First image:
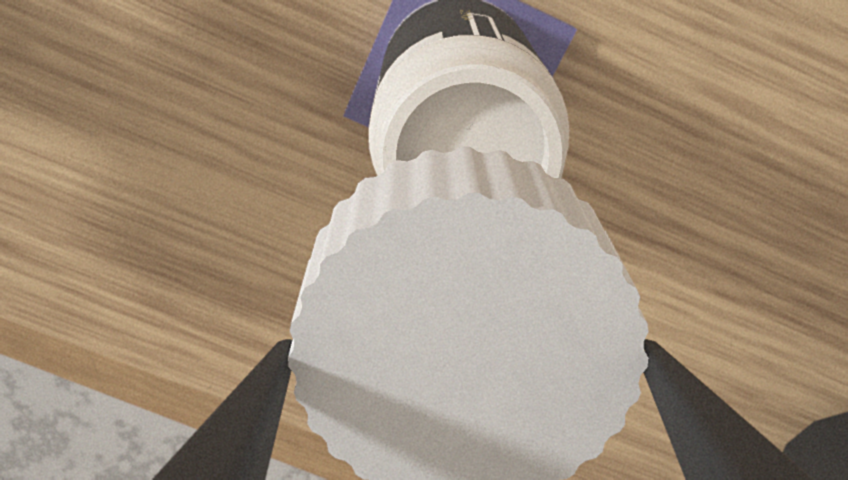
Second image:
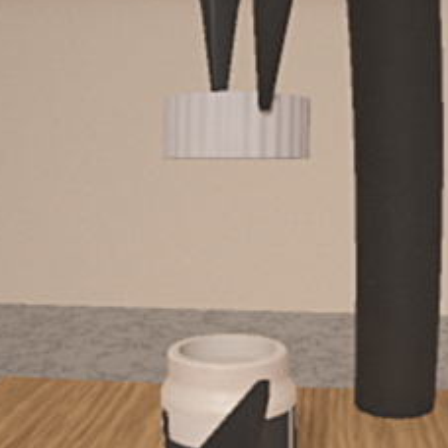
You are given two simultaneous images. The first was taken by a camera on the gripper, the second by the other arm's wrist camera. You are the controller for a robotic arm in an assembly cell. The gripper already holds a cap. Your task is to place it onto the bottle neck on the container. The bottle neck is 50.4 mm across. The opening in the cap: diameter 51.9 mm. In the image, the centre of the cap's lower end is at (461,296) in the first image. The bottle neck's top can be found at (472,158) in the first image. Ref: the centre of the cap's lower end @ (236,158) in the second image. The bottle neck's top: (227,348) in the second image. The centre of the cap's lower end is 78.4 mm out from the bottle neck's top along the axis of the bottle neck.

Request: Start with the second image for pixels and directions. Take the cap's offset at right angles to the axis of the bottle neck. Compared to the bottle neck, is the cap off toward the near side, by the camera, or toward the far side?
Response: Toward the near side, 5 mm.
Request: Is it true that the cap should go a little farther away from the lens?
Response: Yes
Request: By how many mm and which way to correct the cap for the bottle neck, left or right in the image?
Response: 4 mm left
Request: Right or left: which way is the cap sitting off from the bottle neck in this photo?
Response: right
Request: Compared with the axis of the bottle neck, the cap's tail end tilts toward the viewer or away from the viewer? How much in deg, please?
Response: 0.5 degrees away
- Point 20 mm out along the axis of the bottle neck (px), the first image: (476,182)
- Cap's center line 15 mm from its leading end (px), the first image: (465,336)
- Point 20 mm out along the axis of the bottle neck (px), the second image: (226,301)
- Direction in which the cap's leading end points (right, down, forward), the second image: [-0.03, 0.98, 0.19]
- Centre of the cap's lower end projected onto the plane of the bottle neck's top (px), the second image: (236,351)
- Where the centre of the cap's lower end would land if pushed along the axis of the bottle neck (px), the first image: (449,165)
